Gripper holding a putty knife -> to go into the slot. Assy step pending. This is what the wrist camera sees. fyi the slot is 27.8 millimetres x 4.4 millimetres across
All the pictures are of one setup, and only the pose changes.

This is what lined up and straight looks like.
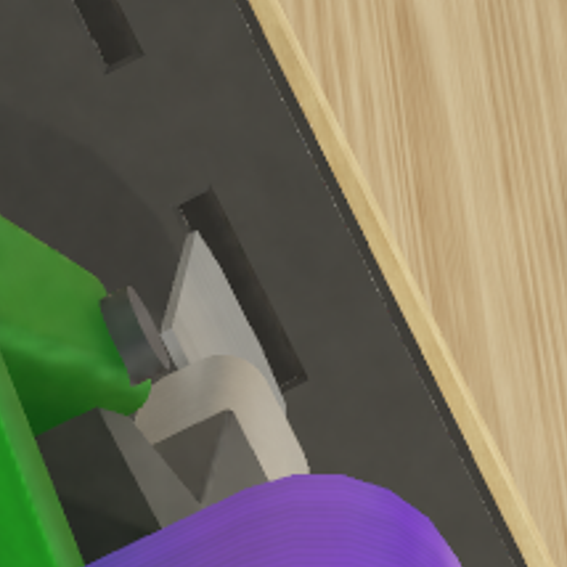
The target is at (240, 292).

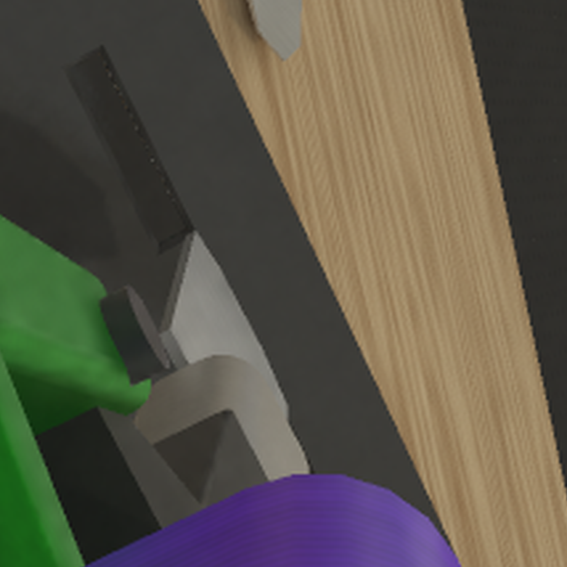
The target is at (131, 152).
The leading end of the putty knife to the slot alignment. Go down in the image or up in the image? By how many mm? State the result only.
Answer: Up, 16 mm
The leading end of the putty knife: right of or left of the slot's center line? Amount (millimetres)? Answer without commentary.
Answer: Right, 9 mm
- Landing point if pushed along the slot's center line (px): (200, 263)

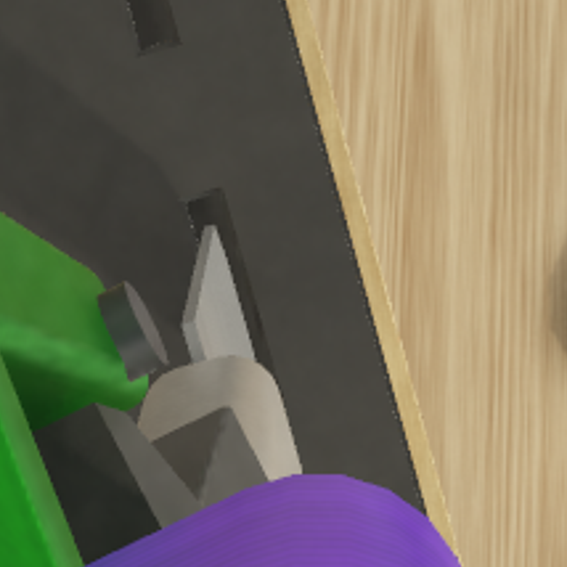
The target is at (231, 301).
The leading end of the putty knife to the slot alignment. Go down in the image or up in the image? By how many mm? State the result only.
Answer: 0 mm
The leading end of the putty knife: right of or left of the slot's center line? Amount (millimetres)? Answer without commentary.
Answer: Right, 1 mm
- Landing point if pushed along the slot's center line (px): (239, 302)

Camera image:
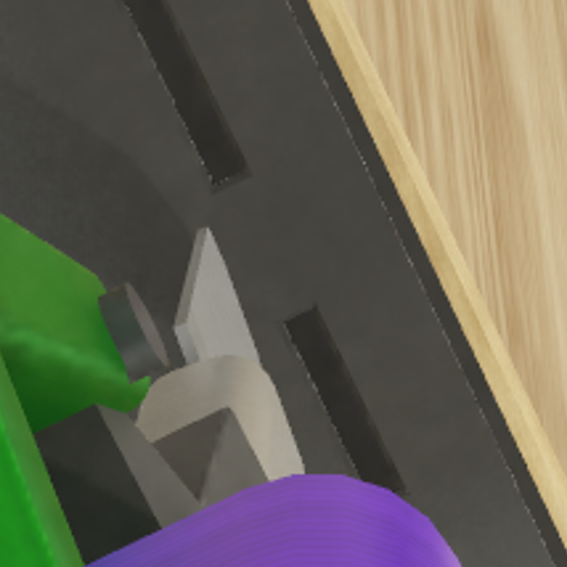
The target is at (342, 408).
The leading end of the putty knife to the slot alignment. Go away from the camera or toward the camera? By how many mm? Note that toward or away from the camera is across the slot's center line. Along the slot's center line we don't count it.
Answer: Away, 15 mm
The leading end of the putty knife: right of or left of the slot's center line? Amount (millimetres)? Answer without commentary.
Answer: Left, 14 mm
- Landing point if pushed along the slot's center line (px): (240, 294)
